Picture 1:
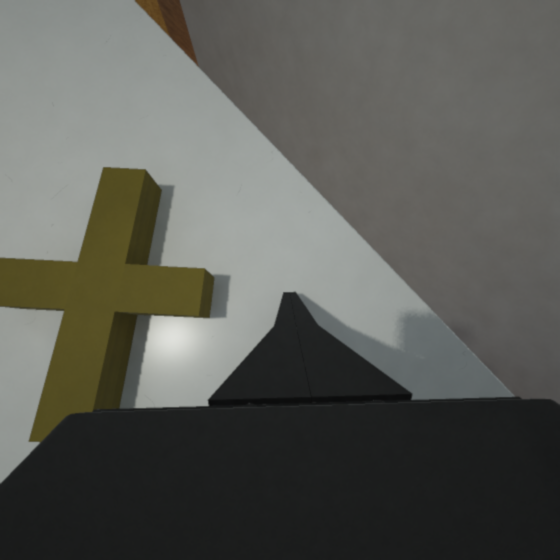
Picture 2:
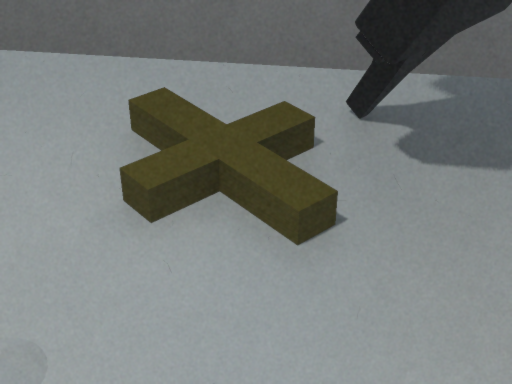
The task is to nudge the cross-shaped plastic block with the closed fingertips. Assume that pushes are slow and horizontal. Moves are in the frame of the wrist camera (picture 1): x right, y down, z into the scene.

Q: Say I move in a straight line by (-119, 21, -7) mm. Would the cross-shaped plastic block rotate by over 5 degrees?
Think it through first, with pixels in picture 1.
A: The push goes from (289, 302) to (110, 335).
In picture 1, it goes mostly left.
The center of mass is at (109, 289). Projected to the push's height, it's at (116, 291).
The push's line passes below the center of mass.
Pushing left, below the center of mass, turns it clockwise.
Answer: Yes

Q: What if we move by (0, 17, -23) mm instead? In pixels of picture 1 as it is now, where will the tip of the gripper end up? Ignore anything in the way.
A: (291, 334)

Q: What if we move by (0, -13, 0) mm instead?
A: (289, 283)

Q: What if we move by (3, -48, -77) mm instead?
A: (307, 189)
